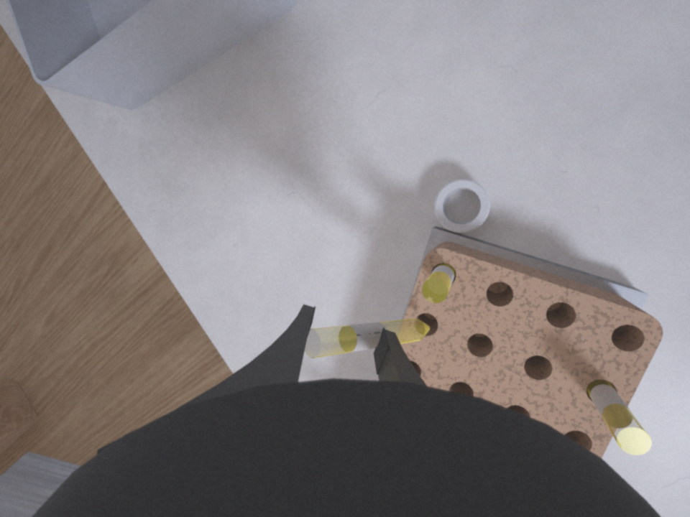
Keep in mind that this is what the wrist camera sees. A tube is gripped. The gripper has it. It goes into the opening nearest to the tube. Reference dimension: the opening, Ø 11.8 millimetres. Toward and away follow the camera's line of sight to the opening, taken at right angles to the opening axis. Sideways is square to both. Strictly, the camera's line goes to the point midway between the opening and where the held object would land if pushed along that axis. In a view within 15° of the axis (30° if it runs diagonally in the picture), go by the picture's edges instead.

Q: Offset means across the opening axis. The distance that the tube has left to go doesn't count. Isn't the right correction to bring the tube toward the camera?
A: No
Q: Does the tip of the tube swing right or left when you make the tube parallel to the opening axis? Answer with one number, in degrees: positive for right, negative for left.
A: -29.1
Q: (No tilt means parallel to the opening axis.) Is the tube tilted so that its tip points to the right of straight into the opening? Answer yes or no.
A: yes
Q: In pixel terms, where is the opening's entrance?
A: [426, 324]
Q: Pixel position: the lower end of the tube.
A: [427, 328]
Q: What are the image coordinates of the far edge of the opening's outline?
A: [421, 334]
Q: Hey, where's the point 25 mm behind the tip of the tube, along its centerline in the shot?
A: [392, 332]
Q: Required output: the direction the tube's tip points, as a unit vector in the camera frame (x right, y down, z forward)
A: [0.73, 0.05, 0.68]
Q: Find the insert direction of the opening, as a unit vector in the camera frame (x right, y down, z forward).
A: [0.33, -0.12, 0.93]
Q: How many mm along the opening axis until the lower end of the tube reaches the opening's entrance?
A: 12 mm
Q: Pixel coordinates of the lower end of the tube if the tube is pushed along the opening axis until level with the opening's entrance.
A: [430, 321]
